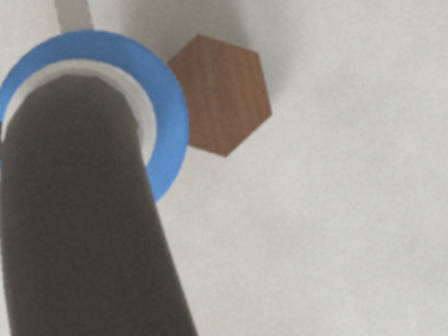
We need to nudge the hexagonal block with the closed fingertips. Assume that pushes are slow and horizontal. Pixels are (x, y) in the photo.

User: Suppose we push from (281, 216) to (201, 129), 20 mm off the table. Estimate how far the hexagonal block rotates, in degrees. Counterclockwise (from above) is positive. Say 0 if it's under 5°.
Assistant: -31
